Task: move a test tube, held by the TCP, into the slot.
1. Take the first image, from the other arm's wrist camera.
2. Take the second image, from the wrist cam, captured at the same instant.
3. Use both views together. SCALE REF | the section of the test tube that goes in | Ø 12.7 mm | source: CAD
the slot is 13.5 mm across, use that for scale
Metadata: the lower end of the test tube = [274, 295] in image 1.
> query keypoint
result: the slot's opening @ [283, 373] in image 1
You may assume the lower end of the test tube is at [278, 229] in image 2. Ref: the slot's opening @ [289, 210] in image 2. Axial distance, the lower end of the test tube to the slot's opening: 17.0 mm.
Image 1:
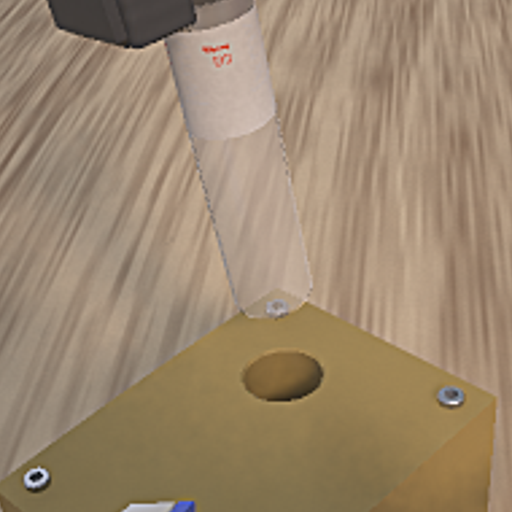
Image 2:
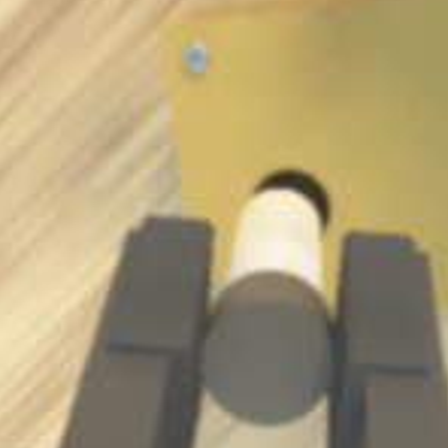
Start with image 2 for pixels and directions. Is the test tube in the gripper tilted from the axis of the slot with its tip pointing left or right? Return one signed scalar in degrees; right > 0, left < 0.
-7.4

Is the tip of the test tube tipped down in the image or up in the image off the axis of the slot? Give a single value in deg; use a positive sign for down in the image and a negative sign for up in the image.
-1.1

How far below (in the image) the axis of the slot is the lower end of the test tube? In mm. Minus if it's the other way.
-0.5
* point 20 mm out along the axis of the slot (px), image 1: [274, 277]
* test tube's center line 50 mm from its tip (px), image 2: [271, 320]
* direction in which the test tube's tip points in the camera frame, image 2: [0.06, -0.34, 0.94]
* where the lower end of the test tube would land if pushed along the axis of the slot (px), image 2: [293, 207]
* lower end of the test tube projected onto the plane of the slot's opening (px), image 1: [281, 376]
